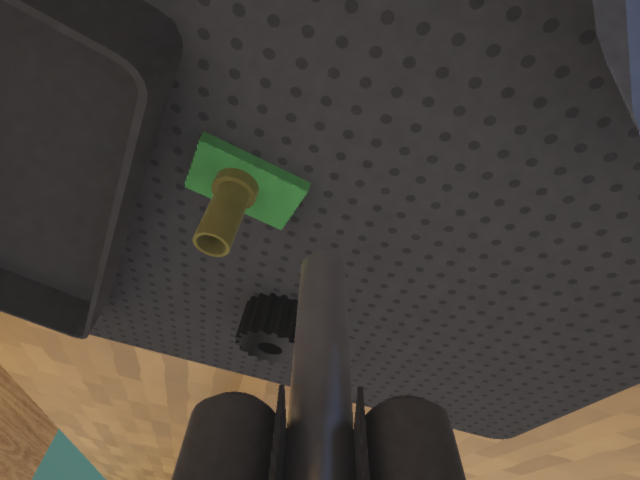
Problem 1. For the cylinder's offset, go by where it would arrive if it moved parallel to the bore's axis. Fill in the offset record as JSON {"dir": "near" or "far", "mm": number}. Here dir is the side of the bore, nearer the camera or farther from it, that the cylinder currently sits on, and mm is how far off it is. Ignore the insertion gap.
{"dir": "near", "mm": 45.6}
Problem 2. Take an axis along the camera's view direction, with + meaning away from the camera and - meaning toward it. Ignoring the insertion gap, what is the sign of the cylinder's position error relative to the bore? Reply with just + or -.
-
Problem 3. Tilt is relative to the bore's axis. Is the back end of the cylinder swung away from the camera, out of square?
No
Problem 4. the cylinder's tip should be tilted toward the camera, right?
yes
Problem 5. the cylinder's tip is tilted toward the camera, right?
no
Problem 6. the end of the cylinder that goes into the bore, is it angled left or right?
left
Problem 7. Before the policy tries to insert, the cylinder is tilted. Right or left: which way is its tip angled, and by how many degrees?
Left, 3 degrees
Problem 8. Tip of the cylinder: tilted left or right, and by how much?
Left by 3°
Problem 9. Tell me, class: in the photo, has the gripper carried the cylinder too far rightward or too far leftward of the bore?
It has carried it too far rightward.
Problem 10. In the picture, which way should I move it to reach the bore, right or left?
left
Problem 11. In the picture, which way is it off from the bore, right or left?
right
